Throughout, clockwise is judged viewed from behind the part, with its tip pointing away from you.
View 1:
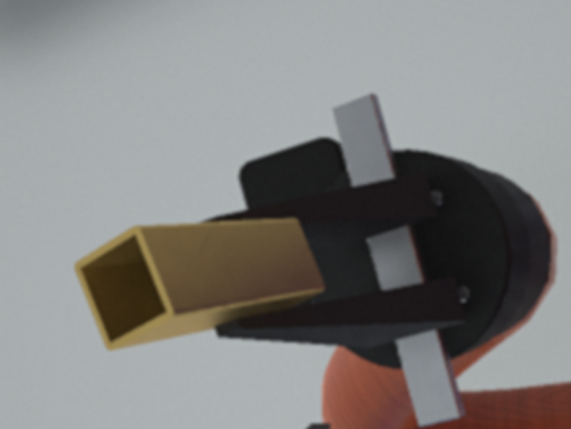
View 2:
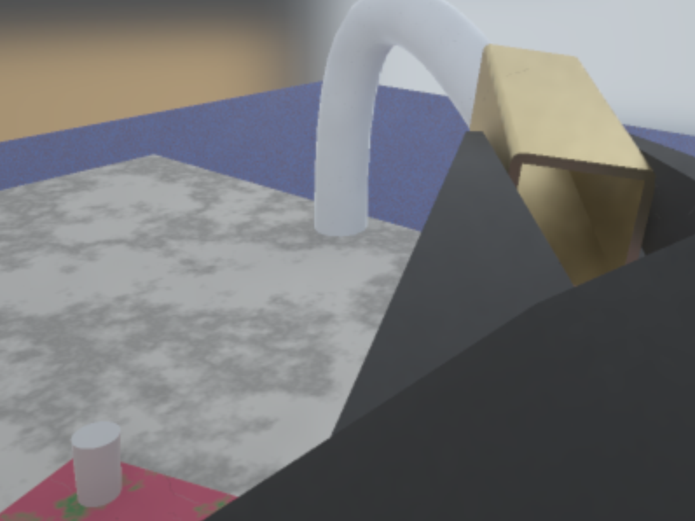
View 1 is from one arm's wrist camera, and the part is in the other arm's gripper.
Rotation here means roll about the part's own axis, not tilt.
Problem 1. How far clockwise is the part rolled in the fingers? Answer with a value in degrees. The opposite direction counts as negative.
8
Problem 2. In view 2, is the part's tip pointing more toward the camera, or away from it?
away
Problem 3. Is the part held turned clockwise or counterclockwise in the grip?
clockwise
